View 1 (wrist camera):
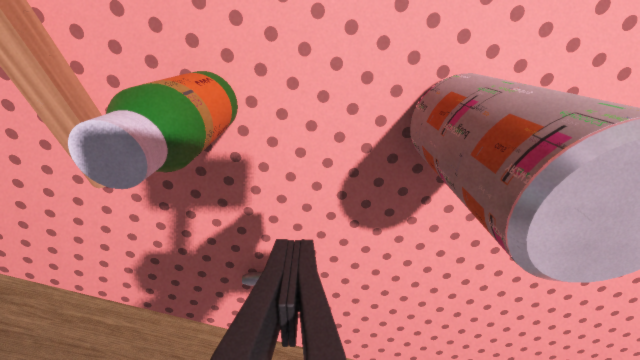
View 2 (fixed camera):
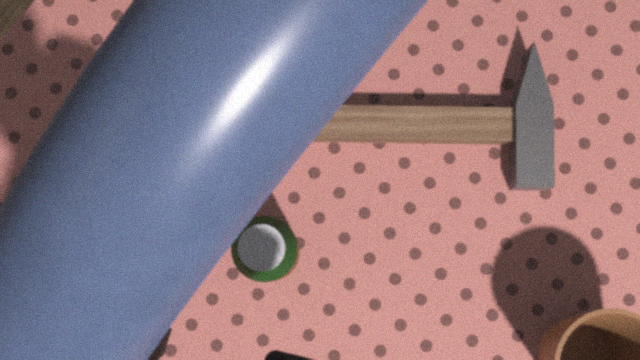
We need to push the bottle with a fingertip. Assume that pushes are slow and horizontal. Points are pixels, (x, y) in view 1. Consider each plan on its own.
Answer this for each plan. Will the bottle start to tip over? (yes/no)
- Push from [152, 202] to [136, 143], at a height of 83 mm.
yes
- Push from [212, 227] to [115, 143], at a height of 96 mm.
yes
